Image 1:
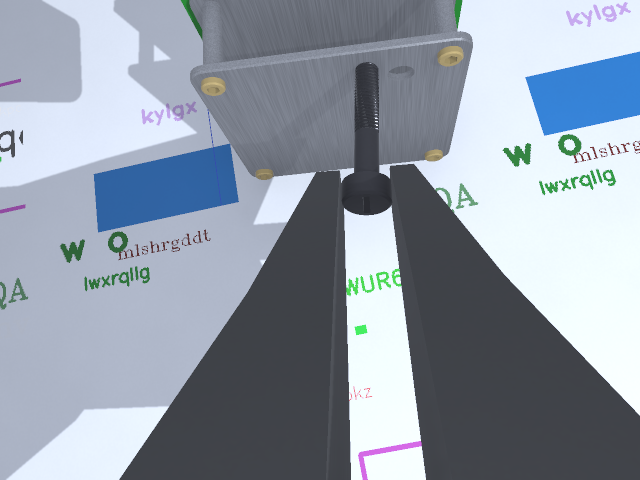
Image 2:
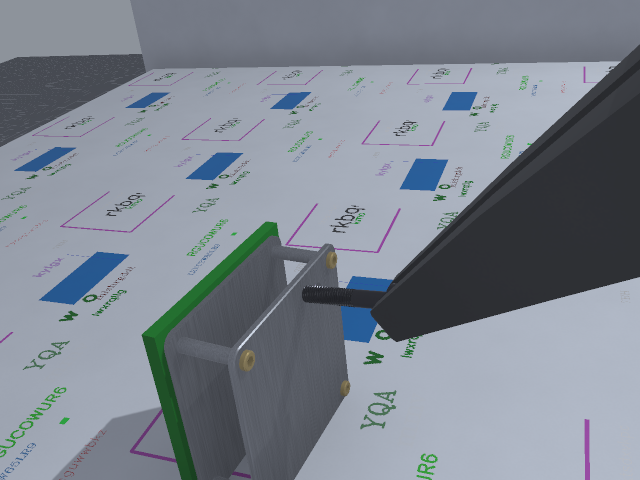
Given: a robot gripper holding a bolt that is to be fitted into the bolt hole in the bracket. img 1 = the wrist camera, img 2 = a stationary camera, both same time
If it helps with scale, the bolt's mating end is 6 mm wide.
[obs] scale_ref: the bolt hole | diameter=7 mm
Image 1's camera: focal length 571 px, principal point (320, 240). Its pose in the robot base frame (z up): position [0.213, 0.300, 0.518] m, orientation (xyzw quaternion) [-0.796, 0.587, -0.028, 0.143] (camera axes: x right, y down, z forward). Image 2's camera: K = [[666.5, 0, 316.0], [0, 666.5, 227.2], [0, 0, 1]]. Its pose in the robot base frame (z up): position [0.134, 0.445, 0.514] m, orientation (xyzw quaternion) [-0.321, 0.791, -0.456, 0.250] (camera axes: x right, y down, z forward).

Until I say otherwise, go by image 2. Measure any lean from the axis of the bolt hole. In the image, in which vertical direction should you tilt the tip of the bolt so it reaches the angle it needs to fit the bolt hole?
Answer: Up

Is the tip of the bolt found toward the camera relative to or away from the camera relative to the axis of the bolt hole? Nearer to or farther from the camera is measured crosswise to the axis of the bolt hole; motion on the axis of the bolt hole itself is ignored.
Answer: Toward

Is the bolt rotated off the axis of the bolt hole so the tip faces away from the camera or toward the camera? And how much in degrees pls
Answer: Away, 9.1 degrees

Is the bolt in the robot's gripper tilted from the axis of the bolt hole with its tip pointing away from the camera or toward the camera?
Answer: Away

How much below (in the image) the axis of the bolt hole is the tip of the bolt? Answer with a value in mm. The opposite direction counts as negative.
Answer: 1

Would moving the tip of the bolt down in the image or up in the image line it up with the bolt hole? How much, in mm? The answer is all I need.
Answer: Up, 1 mm
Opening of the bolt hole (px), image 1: (400, 73)
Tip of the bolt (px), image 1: (366, 69)
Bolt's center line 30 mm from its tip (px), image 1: (366, 173)
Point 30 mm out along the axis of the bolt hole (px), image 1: (413, 182)
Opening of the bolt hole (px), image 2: (317, 292)
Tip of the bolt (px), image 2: (306, 293)
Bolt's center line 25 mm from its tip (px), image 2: (371, 299)
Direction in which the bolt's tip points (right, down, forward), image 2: [-0.83, -0.02, 0.56]
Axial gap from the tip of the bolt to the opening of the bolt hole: 1 mm
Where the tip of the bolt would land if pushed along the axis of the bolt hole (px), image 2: (304, 293)
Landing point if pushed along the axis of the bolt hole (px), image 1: (366, 67)
